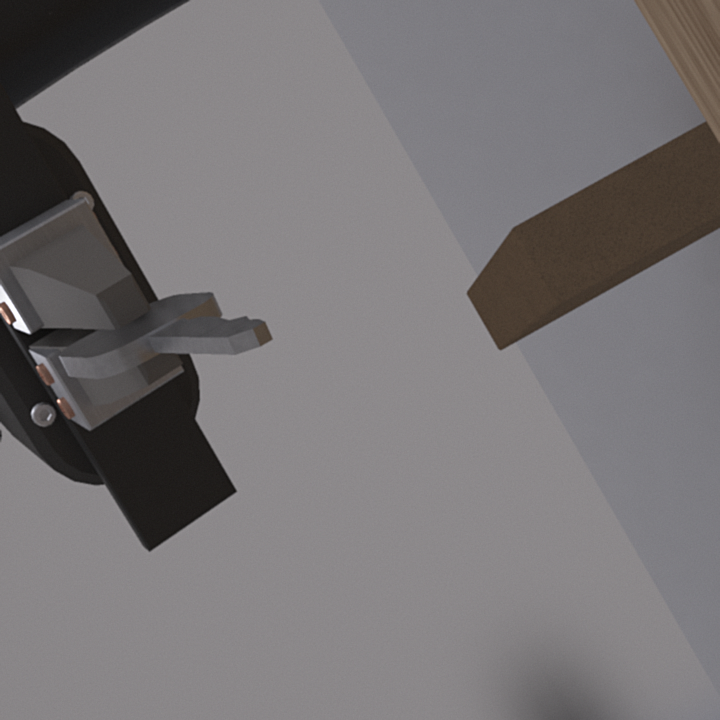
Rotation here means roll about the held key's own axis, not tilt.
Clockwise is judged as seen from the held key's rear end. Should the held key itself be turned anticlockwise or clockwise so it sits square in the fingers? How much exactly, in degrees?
Clockwise, 5°
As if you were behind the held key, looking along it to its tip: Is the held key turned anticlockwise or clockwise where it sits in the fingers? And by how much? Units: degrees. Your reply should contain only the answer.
Anticlockwise, 5°
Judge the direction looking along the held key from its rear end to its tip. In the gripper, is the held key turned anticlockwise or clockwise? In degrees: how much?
Anticlockwise, 5°
